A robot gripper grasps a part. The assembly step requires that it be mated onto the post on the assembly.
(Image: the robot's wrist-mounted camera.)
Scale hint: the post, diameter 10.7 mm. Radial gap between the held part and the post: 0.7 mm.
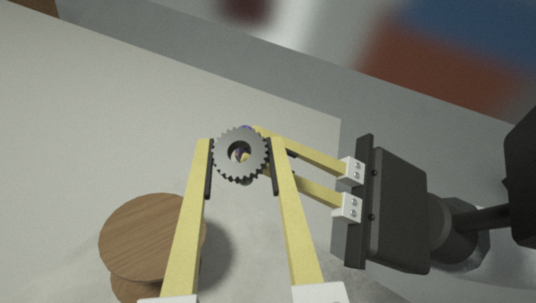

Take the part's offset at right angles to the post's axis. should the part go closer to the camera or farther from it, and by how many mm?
farther from the camera, 18.3 mm
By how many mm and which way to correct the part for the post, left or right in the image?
1.8 mm right
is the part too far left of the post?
yes
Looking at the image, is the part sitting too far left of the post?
Yes
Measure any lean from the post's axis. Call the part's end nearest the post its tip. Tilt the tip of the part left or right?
Left
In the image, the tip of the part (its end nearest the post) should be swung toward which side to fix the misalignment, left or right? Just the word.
left
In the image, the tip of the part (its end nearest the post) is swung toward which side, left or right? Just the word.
right
